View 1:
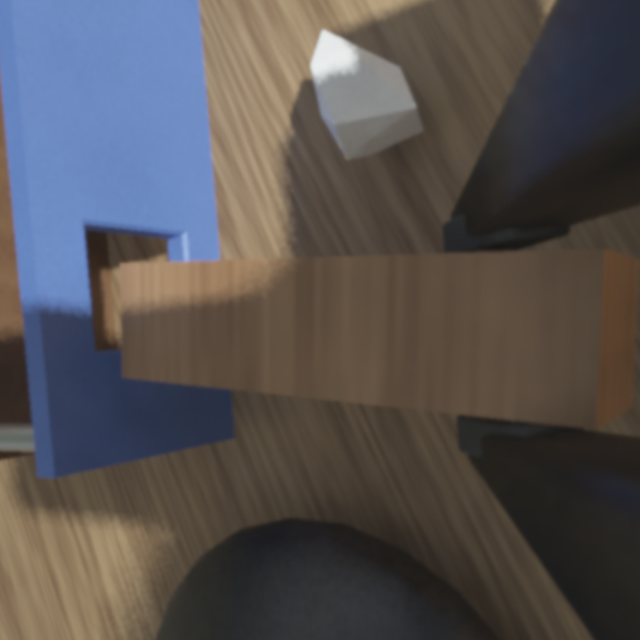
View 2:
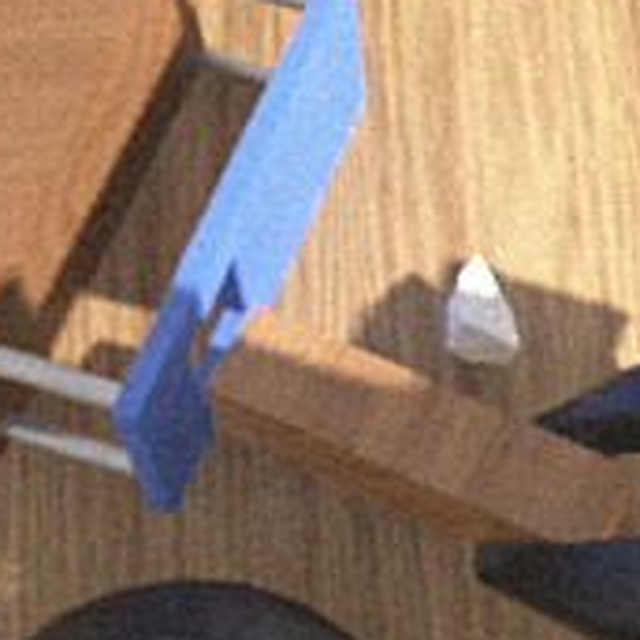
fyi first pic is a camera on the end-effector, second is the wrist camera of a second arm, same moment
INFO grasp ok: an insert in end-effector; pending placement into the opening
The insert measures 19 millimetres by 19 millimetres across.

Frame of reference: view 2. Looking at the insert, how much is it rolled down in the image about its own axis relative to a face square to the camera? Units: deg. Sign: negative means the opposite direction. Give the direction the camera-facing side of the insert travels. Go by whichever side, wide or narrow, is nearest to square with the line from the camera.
-23
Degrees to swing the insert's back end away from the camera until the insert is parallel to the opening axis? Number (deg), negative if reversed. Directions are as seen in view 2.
1
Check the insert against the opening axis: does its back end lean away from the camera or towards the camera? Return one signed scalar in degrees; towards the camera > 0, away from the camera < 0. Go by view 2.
1
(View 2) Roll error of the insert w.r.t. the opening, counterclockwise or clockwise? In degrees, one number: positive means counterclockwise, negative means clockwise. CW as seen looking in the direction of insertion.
0
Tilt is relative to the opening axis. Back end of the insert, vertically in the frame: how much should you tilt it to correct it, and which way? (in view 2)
6°, up
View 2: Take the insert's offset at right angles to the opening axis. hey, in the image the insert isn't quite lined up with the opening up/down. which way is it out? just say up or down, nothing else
down
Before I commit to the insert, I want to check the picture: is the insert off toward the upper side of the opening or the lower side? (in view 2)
It's off toward the lower side in the picture.
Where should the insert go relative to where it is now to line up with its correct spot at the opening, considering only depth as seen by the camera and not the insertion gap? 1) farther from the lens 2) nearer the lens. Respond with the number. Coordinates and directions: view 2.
1
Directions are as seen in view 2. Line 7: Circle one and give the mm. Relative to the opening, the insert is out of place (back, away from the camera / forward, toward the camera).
Forward, toward the camera, 3.0 mm
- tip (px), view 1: (165, 320)
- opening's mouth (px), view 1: (144, 288)
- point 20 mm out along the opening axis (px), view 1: (221, 275)
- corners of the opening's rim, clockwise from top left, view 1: (86, 223), (184, 234), (193, 345), (97, 351)
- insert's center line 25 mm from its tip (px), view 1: (274, 324)
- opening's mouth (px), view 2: (220, 333)
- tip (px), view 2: (235, 368)
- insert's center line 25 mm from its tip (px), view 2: (354, 421)
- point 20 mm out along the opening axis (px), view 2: (319, 364)
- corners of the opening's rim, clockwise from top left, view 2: (234, 257), (249, 316), (206, 408), (189, 353)
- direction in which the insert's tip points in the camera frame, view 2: [-0.91, -0.40, 0.13]
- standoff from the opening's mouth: 5.5 mm
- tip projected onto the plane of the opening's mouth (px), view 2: (207, 359)
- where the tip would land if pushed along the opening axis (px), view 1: (145, 322)
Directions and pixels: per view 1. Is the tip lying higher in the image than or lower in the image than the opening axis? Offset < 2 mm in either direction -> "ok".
lower
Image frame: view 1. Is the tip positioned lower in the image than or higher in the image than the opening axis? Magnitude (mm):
6.1 mm lower
